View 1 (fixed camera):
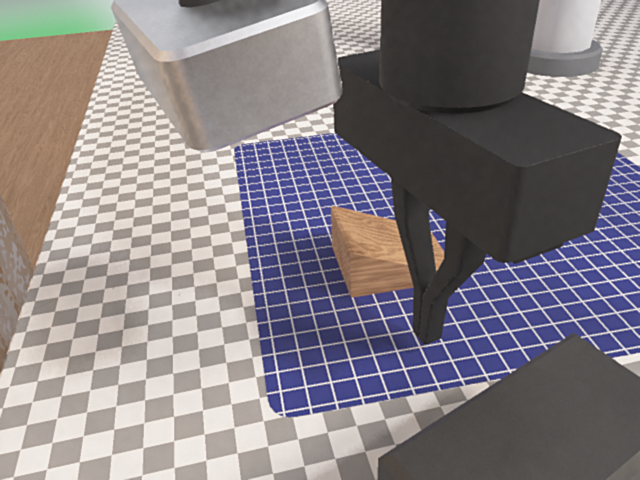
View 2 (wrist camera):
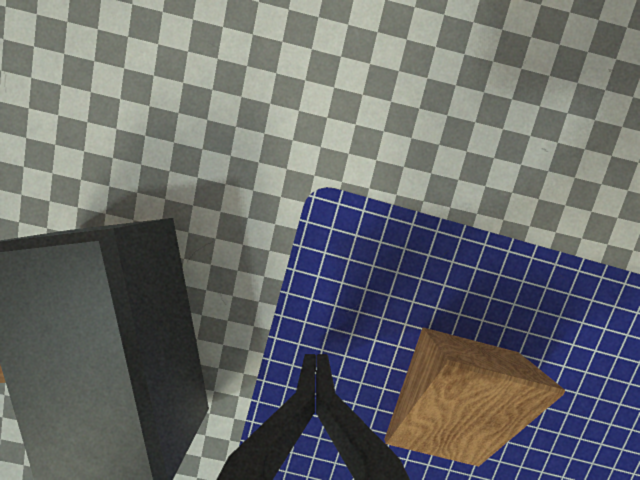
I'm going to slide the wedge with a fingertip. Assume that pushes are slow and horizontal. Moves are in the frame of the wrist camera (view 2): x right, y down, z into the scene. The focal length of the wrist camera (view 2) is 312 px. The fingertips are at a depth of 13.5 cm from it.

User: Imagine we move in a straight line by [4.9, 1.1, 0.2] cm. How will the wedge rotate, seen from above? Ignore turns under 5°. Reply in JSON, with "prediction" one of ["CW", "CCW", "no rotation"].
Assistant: {"prediction": "no rotation"}
